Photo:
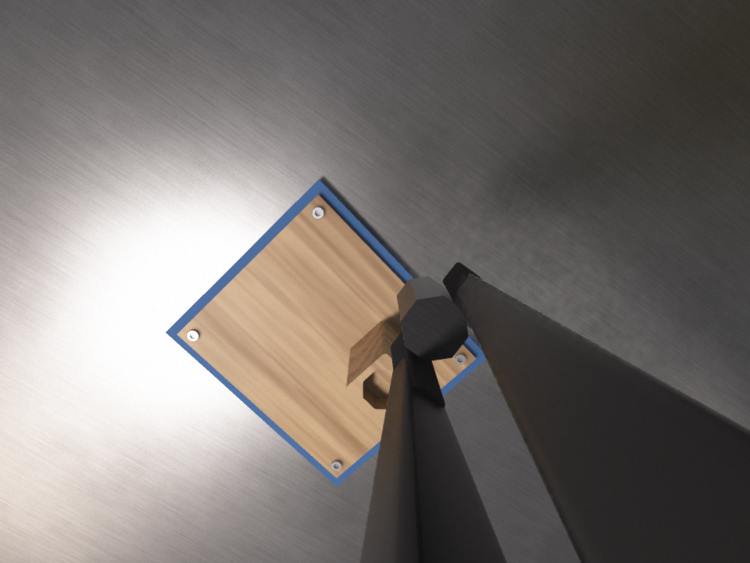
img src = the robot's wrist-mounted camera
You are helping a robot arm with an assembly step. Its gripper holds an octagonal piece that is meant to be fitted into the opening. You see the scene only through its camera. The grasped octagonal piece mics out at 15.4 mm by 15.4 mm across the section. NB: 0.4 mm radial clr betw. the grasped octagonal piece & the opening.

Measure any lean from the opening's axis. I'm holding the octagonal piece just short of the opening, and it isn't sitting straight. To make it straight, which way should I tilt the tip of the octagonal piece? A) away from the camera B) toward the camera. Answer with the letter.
B
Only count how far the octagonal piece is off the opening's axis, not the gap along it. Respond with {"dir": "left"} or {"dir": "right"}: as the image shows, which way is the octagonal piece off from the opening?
{"dir": "right"}
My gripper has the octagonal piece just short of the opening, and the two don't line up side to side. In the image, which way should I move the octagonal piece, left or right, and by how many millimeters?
Left, 18.0 mm
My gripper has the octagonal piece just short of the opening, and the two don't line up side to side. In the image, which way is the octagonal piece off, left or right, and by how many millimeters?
Right, 18.0 mm
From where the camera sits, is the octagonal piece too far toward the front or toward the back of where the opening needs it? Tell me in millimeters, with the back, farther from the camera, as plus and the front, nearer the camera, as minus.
-39.1 mm
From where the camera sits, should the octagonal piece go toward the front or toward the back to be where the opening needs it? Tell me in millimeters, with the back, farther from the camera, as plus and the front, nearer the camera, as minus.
+39.1 mm
